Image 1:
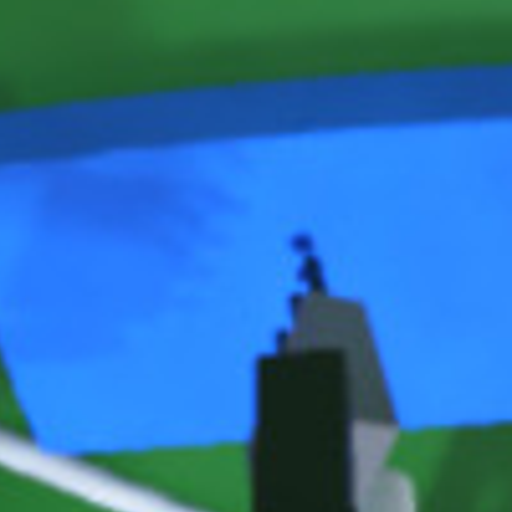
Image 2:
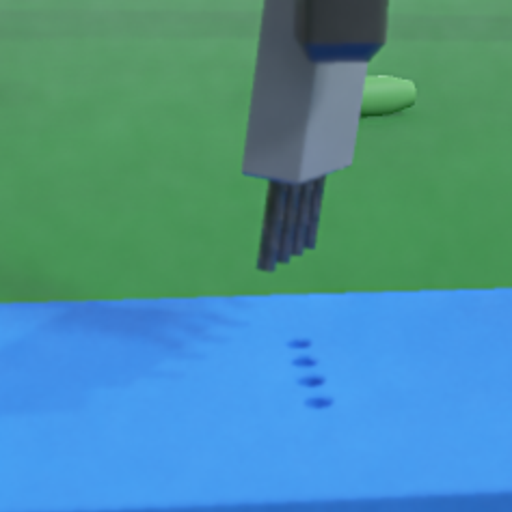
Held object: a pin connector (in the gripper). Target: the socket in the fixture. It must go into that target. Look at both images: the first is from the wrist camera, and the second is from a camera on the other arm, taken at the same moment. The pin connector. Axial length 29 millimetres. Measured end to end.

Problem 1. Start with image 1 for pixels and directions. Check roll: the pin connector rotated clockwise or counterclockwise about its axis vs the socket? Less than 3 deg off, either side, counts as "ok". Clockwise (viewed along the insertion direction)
clockwise
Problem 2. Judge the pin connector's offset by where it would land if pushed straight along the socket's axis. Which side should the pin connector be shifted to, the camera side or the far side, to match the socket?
The far side, 6.4 mm.
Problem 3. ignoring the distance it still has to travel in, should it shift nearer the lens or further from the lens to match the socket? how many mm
further from the lens, 6.4 mm
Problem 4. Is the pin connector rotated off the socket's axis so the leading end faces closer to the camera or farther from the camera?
farther
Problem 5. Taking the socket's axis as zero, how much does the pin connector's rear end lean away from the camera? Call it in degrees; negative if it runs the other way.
-7
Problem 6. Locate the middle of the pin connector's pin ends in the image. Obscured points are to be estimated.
[289, 317]
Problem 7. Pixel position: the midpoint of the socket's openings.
[307, 292]
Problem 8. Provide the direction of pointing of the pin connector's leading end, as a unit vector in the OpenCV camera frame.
[-0.17, -0.70, 0.70]
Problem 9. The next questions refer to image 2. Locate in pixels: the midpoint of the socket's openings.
[306, 370]
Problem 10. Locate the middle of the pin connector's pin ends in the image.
[287, 257]
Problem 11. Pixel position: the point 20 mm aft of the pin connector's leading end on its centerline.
[314, 73]
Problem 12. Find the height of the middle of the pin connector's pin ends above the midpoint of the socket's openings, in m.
0.0107 m
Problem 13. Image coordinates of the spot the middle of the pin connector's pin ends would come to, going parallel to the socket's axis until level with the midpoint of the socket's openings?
[285, 346]
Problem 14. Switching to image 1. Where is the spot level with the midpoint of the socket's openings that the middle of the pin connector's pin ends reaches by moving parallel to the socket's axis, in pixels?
[289, 252]
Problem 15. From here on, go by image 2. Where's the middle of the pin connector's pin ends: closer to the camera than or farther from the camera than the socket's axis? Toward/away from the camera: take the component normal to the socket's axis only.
farther
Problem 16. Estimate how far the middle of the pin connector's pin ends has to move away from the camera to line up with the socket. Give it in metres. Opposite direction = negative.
-0.0063
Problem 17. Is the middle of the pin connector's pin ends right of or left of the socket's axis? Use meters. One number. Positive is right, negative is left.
-0.0024
